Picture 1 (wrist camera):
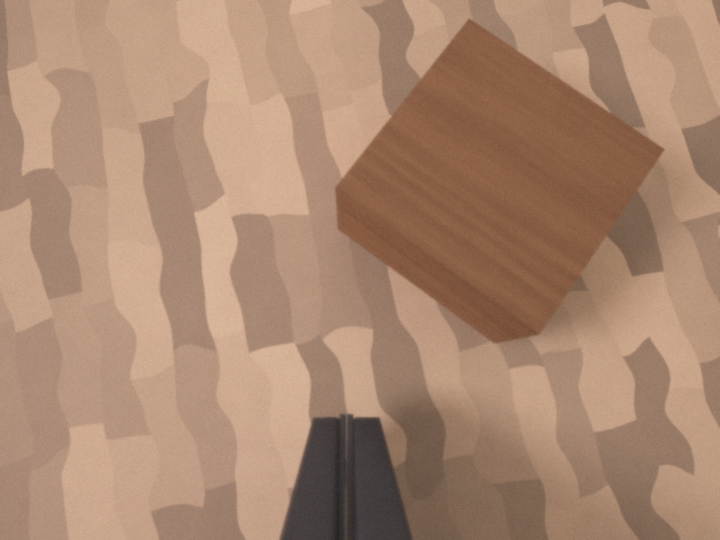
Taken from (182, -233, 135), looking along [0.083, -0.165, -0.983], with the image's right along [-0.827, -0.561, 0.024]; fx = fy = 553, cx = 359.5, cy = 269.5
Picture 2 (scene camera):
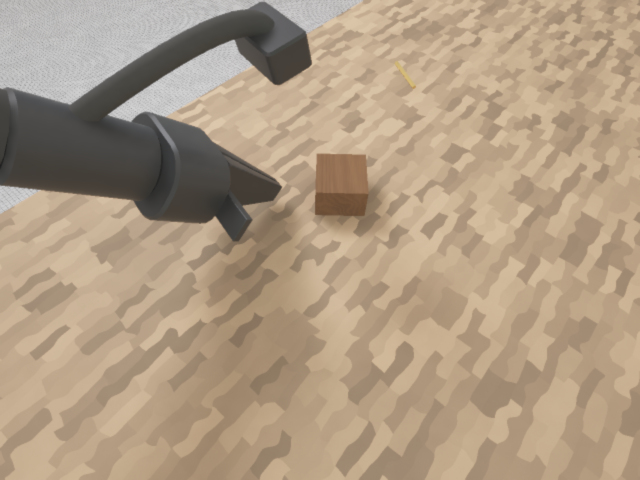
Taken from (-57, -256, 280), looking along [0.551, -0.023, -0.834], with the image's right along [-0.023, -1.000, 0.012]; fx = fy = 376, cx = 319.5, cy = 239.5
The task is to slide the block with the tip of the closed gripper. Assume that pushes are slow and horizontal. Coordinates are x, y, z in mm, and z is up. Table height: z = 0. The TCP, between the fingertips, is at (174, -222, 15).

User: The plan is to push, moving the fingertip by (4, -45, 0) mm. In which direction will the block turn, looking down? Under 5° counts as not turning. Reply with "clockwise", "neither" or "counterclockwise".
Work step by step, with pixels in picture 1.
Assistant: The push goes from (346, 438) to (446, 253).
In picture 1, it goes mostly up.
The center of mass is at (482, 193).
The push's line passes through the center of mass.
Pushing up, through the center of mass, slides it with almost no turn.
Answer: neither

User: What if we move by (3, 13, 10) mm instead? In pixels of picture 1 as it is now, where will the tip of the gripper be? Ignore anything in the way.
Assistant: (295, 492)
